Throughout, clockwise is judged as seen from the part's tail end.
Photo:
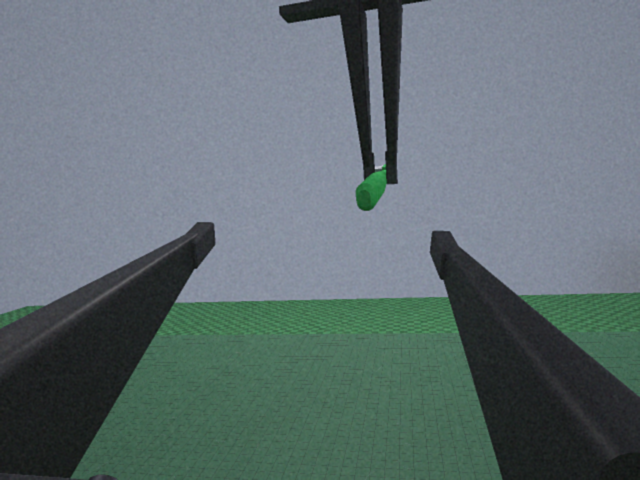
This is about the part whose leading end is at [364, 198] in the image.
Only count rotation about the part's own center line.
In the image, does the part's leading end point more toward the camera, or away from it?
Toward
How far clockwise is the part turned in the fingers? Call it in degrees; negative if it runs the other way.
2
